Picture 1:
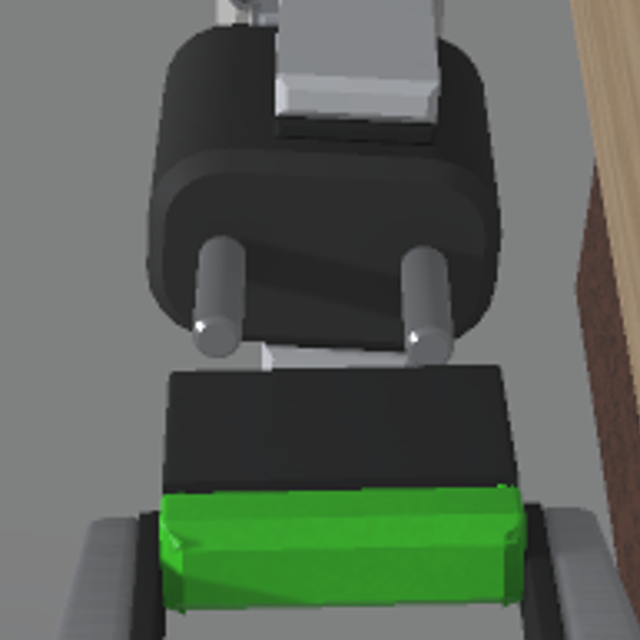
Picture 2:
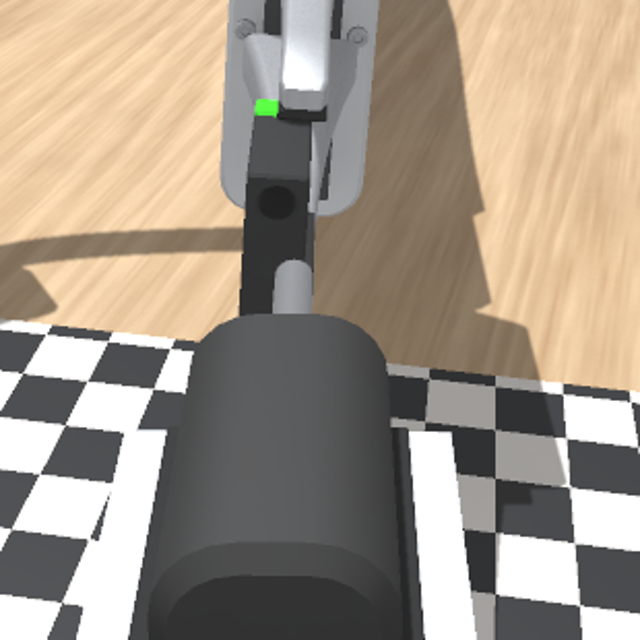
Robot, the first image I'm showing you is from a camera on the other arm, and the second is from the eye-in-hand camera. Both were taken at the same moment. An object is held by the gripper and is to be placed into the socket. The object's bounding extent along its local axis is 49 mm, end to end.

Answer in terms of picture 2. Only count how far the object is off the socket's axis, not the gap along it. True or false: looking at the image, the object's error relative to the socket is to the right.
True
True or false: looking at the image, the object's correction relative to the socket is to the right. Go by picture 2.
False
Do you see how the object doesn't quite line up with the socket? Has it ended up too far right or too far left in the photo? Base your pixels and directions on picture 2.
It's ended up too far right.
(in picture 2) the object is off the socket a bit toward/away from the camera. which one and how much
toward, 0.6 mm
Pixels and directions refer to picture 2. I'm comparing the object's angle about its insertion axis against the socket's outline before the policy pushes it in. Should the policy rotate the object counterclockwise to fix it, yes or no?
No.
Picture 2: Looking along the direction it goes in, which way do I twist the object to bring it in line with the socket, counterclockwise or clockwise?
Twist it 4° clockwise.
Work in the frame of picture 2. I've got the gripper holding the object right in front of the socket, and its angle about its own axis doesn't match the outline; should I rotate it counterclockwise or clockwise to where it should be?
Rotate it 4° clockwise.
